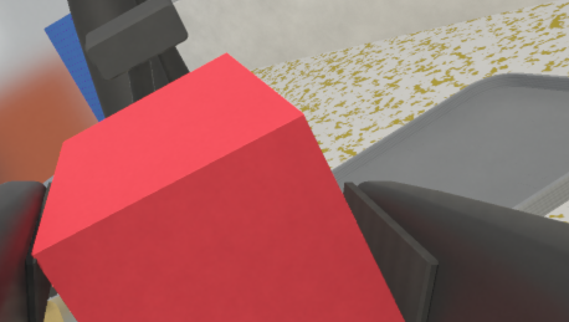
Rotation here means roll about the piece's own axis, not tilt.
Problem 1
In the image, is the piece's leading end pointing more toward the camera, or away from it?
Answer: Away
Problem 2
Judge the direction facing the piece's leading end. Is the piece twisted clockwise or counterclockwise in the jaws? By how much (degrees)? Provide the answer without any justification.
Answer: 30 degrees clockwise
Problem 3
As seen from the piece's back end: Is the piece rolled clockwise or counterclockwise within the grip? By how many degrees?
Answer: 30 degrees counterclockwise
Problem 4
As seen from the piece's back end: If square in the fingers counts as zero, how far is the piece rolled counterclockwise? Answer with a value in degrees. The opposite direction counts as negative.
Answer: 30
